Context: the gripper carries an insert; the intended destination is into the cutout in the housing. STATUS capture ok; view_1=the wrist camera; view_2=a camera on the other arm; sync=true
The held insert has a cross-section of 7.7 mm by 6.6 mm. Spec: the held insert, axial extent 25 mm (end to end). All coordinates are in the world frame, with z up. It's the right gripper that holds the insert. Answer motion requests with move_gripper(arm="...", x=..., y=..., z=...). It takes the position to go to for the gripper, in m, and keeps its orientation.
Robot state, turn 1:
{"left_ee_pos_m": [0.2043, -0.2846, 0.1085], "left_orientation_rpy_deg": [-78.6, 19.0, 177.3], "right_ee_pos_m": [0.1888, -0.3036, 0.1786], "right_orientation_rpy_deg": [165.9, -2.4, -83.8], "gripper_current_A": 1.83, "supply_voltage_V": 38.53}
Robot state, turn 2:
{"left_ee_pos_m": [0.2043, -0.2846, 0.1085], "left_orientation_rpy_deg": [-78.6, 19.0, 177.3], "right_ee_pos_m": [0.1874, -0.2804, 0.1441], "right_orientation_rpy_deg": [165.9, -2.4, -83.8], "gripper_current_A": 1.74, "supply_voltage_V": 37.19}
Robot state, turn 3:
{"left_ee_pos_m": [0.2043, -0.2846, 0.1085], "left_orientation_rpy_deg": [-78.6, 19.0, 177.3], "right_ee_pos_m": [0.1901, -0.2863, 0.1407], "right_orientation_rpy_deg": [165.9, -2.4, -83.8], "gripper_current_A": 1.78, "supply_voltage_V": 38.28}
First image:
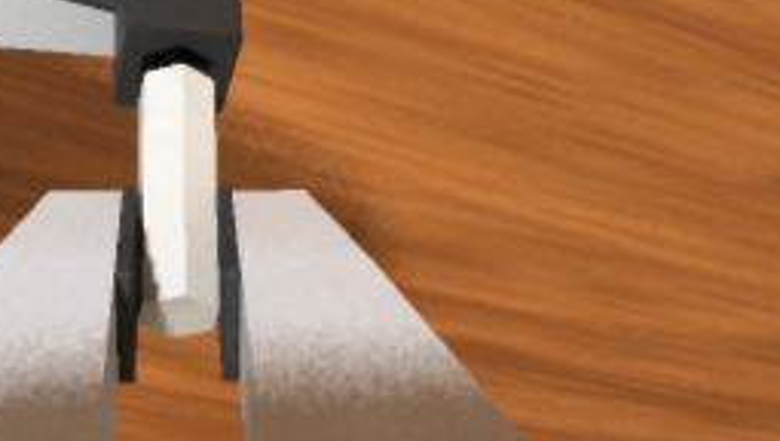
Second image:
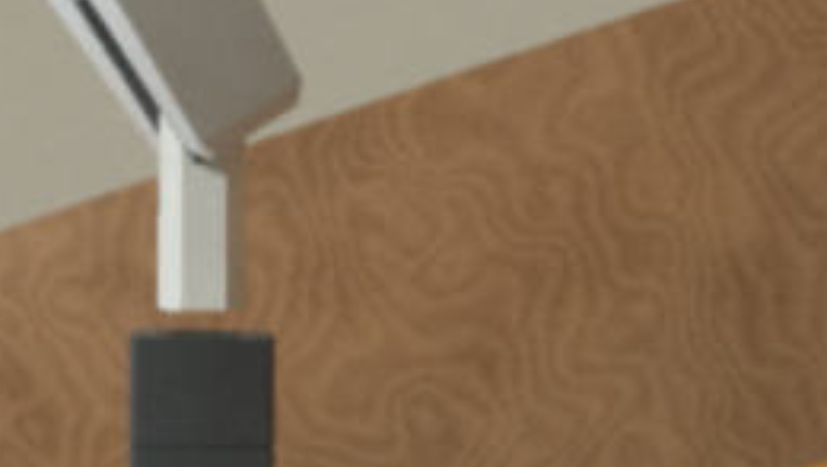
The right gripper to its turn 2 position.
move_gripper(arm="right", x=0.1874, y=-0.2804, z=0.1441)
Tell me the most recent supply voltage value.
38.28 V
